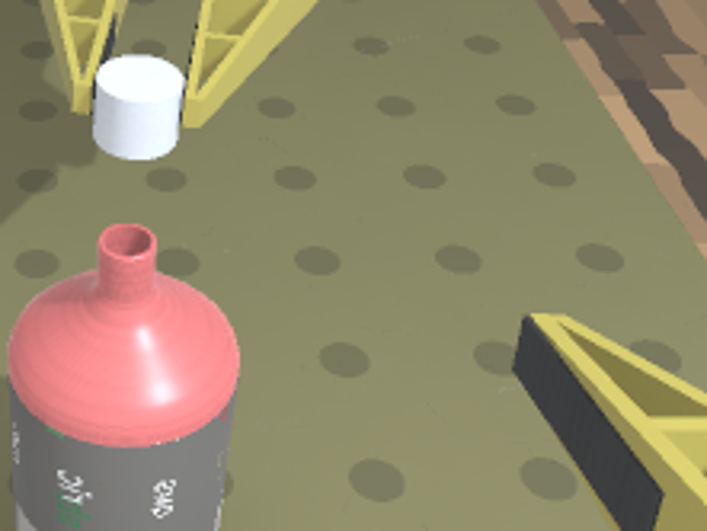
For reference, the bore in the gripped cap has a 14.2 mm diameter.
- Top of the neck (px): x=127, y=240
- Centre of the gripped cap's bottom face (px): x=134, y=136
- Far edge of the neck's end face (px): x=128, y=222
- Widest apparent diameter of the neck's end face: 58 px
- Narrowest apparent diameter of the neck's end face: 36 px
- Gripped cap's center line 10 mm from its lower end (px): x=138, y=95
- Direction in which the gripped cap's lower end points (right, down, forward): [-0.02, 0.74, 0.67]
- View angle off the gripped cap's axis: 55°
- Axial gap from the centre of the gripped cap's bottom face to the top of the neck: 24.5 mm
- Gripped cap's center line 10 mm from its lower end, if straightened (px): x=136, y=94

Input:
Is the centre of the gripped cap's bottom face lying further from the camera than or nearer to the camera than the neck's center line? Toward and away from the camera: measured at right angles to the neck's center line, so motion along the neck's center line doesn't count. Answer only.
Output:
Further
